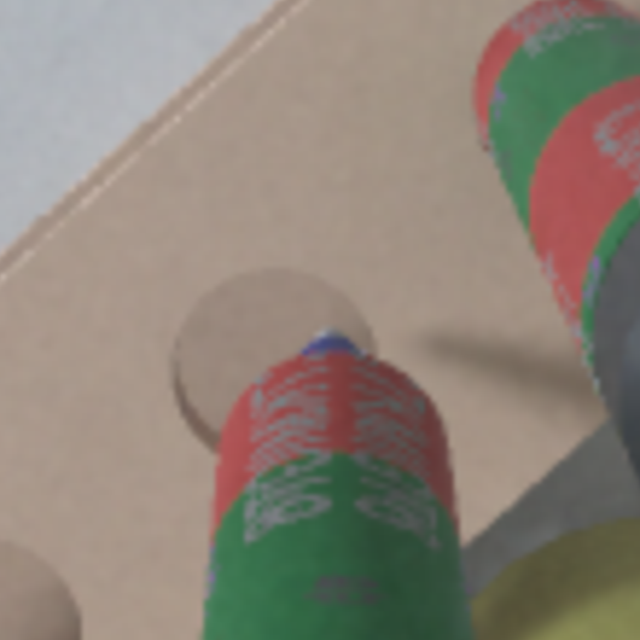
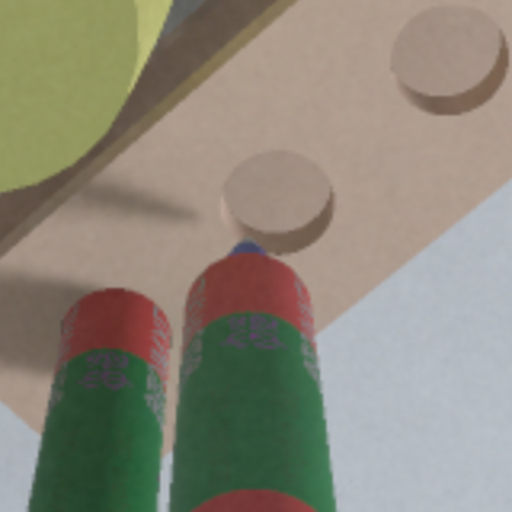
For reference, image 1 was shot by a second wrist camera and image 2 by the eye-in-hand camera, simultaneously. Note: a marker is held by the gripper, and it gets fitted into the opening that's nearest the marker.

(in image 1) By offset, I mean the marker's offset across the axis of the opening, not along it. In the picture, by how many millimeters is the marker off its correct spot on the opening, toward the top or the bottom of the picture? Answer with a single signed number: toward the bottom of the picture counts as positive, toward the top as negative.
-3 mm

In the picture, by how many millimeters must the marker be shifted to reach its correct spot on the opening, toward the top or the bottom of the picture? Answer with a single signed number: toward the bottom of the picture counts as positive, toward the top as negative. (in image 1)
+3 mm

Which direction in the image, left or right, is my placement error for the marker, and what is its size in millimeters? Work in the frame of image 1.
Right, 4 mm

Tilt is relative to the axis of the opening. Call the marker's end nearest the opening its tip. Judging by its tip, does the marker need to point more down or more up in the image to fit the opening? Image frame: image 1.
down

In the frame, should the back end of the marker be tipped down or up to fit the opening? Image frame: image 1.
up

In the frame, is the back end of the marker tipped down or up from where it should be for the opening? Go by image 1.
down
